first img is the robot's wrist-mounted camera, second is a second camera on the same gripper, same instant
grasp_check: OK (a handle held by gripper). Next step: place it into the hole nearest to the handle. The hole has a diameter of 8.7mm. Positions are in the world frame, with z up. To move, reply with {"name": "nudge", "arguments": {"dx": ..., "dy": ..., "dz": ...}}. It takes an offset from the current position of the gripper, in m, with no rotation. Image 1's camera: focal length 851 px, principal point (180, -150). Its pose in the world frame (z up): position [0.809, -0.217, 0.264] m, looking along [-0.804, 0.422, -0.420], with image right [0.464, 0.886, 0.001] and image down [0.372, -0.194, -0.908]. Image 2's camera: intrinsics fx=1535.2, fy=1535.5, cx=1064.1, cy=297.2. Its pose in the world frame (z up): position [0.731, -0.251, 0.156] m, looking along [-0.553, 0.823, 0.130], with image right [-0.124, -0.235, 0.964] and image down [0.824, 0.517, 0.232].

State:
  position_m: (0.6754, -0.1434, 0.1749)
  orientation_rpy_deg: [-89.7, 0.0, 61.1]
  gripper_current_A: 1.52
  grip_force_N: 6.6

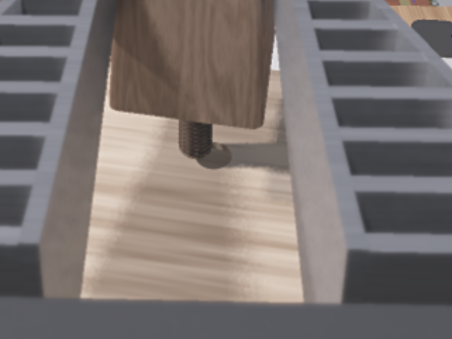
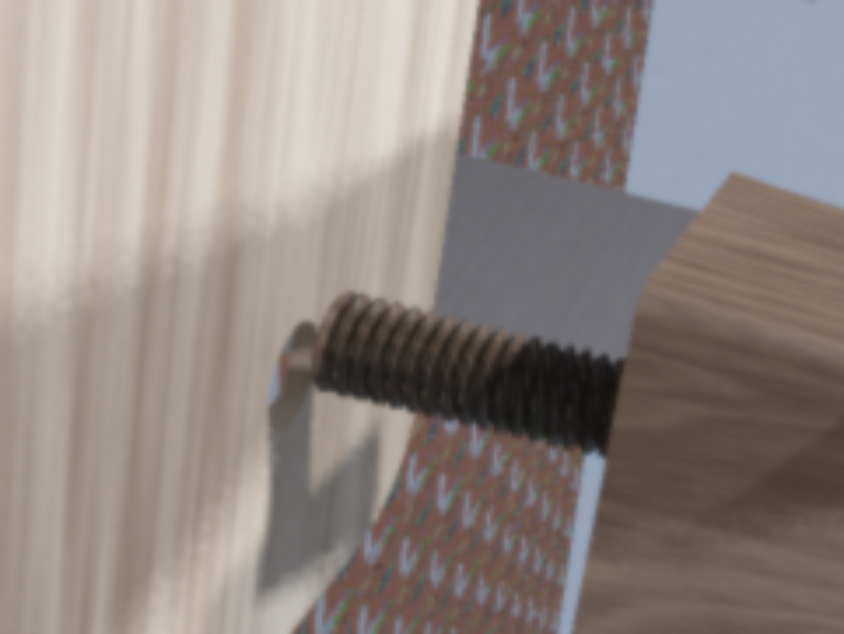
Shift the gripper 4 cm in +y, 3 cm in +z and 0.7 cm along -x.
{"name": "nudge", "arguments": {"dx": -0.0070, "dy": 0.0400, "dz": 0.0300}}
